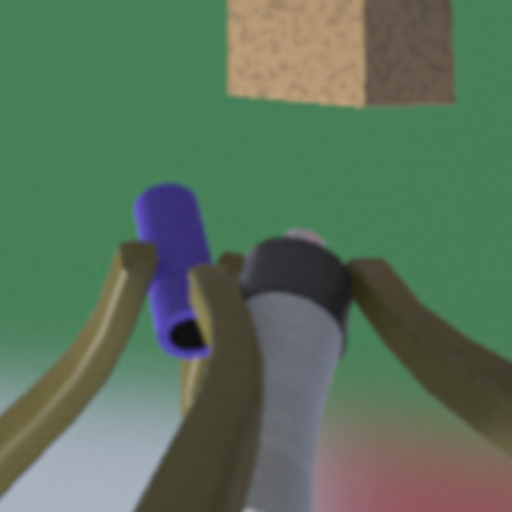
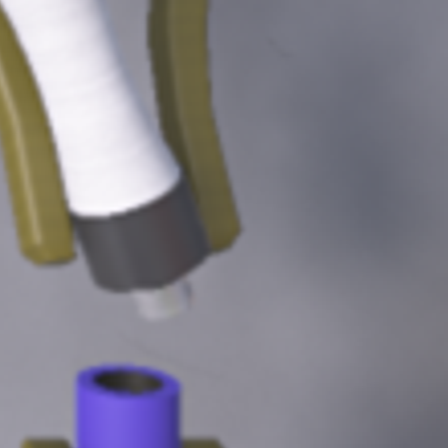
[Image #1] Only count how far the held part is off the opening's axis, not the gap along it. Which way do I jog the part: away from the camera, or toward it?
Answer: away
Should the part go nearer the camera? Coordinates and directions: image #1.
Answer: No
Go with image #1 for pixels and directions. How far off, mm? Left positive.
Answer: -20.5 mm
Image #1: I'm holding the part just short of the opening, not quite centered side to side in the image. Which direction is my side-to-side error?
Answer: Rightward.
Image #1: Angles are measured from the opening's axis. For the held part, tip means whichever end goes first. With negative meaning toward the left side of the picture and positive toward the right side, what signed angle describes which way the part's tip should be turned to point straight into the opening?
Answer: -20.1°
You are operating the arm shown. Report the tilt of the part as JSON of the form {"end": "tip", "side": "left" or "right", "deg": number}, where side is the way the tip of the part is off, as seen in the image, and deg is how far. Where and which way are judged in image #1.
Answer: {"end": "tip", "side": "right", "deg": 20.1}
